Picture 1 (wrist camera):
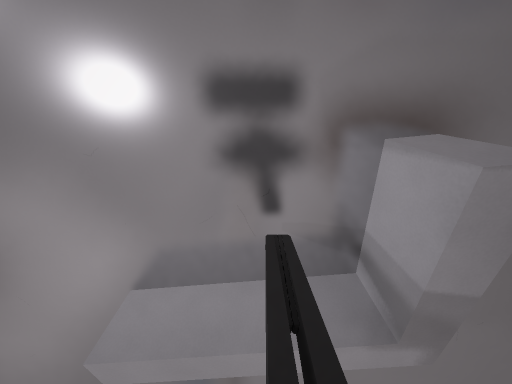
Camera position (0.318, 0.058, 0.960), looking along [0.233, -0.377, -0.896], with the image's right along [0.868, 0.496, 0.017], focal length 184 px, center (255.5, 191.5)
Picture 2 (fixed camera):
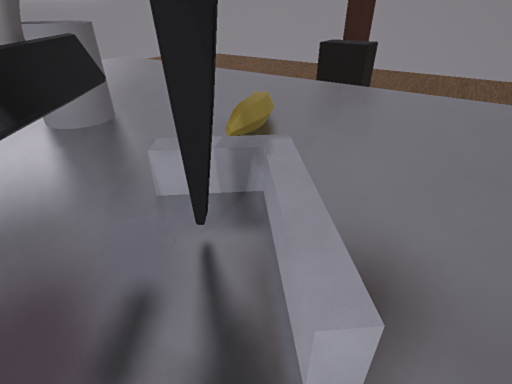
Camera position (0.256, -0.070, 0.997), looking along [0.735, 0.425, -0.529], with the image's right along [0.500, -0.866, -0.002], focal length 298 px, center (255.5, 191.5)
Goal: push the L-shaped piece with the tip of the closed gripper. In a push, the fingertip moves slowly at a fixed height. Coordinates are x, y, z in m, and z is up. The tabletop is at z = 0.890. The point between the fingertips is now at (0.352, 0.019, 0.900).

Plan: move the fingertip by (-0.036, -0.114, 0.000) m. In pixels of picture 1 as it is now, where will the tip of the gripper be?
(124, 345)

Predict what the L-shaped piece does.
It slides, and turns counterclockwise by about 15° (seen from above).

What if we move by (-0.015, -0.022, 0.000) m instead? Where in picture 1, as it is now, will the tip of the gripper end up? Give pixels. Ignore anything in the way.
(220, 259)

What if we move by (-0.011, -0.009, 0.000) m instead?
(243, 242)
